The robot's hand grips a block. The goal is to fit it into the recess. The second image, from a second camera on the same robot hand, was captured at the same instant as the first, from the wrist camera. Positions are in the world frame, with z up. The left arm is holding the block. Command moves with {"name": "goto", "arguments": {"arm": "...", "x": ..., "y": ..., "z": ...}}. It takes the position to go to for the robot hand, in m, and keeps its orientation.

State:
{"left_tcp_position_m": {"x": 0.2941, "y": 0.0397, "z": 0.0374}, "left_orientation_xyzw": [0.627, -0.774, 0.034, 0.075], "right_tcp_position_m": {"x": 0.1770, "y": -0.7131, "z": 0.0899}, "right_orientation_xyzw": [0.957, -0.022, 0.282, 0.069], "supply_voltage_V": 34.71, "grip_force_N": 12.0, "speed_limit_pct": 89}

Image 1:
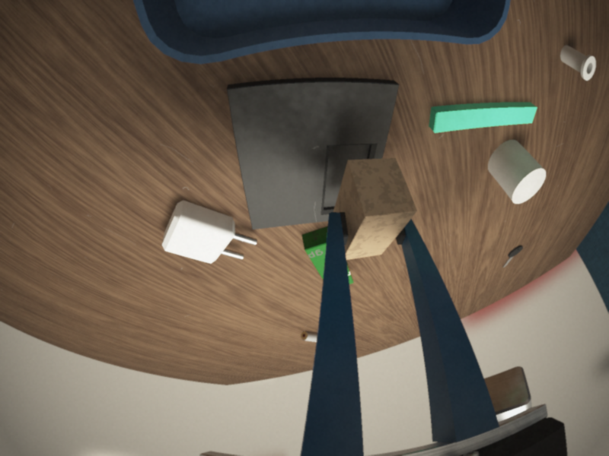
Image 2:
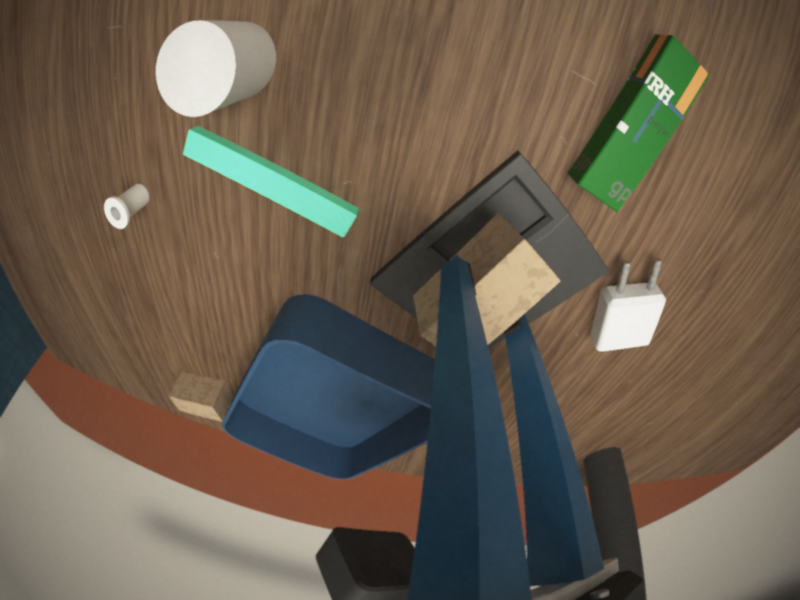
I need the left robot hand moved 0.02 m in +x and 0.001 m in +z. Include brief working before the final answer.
Now at {"x": 0.2941, "y": 0.0397, "z": 0.0374}
Move by {"x": 0.0200, "y": 0.0000, "z": 0.0010}
x: 0.2941 + 0.0200 = 0.3141
y: 0.0397 + 0.0000 = 0.0397
z: 0.0374 + 0.0010 = 0.0384
Answer: {"name": "goto", "arguments": {"arm": "left", "x": 0.3141, "y": 0.0397, "z": 0.0384}}
